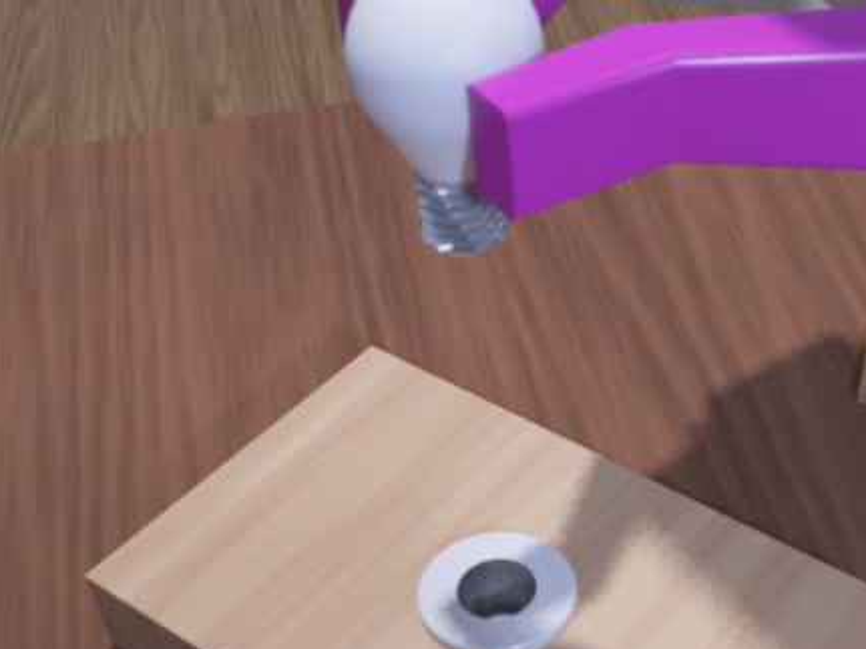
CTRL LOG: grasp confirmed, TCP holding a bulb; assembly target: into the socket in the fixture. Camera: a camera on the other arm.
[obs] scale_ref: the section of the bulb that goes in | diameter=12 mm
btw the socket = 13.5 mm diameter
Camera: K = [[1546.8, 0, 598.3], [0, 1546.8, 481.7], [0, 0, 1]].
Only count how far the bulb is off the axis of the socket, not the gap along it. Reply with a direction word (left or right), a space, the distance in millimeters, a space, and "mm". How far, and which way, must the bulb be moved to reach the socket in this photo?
left 1.8 mm

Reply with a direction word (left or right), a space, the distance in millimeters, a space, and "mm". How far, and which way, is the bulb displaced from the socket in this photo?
right 1.8 mm

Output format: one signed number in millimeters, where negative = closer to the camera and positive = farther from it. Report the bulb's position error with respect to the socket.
0.9

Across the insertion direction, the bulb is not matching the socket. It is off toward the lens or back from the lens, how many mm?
Back from the lens, 0.9 mm.
